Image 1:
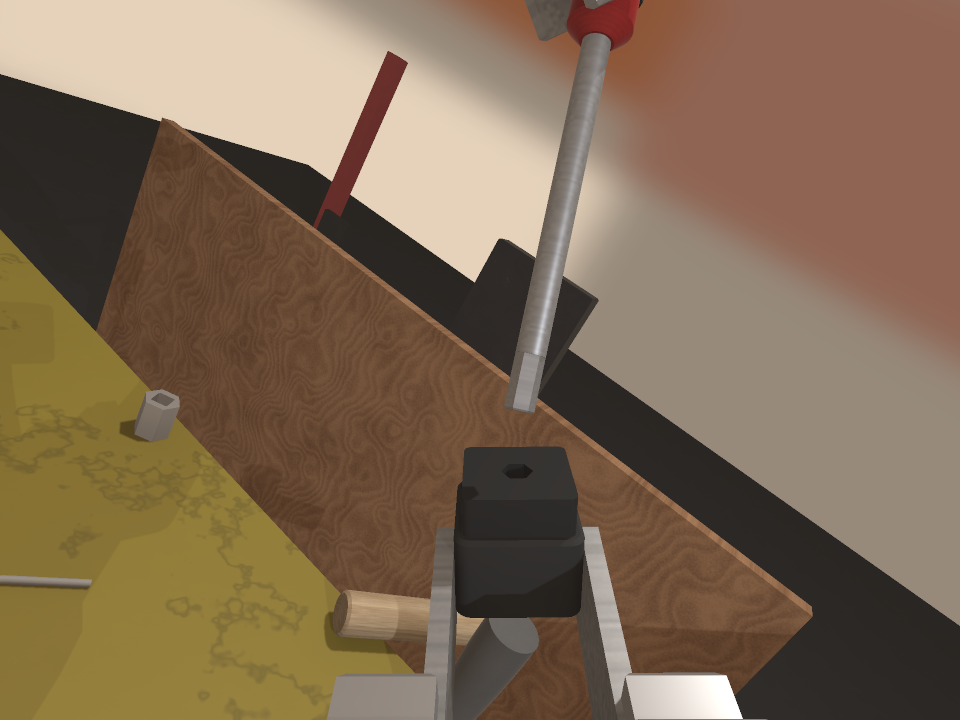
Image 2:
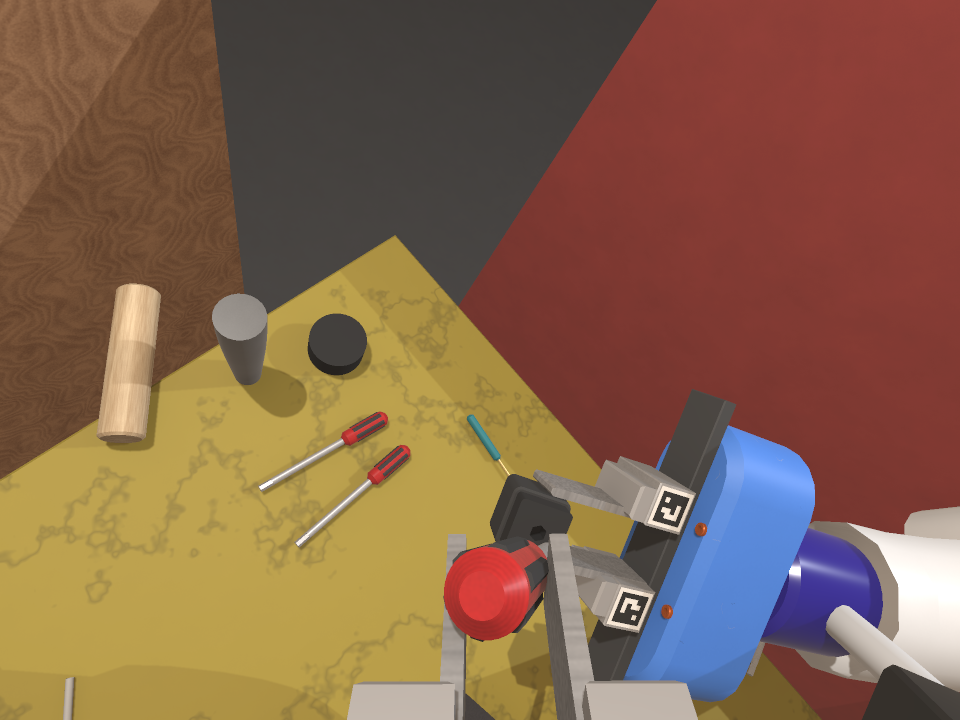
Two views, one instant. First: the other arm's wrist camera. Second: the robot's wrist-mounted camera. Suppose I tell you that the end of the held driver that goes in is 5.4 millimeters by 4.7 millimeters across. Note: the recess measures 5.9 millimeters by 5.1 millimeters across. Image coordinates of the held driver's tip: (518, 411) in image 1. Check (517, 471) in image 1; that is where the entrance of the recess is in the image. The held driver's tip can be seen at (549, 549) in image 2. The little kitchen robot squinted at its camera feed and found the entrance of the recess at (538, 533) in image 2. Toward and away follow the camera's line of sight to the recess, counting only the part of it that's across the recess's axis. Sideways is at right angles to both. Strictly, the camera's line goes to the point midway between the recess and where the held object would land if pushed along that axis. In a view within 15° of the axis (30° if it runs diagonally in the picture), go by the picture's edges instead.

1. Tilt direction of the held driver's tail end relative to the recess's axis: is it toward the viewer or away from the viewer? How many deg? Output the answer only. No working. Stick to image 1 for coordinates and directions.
away, 25°
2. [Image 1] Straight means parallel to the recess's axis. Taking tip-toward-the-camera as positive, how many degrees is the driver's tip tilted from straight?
25 degrees
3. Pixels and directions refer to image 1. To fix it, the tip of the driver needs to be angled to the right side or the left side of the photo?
It needs to be angled to the right side.
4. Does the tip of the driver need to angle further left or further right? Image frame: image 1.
Further right
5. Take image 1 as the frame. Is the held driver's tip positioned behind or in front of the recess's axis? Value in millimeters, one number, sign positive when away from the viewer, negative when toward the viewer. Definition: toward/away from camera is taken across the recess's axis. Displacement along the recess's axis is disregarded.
-1
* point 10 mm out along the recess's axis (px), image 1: (517, 421)
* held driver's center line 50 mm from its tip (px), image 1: (575, 142)
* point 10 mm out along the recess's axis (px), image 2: (544, 545)
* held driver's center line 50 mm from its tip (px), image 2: (531, 562)
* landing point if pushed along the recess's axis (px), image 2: (541, 534)
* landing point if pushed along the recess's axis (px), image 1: (517, 474)
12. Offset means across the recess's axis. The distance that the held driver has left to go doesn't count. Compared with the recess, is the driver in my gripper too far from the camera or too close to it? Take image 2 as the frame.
It's too far from the camera.
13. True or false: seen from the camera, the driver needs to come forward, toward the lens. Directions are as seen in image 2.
True
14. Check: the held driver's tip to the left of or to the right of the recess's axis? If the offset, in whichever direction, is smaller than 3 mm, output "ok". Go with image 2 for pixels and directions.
ok
